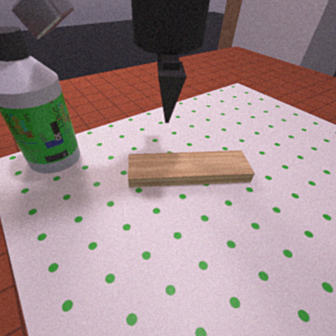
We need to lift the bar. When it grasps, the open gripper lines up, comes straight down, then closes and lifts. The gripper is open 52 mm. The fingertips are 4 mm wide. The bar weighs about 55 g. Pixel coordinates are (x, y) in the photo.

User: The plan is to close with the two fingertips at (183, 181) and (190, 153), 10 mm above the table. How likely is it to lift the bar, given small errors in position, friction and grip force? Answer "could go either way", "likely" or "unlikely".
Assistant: could go either way
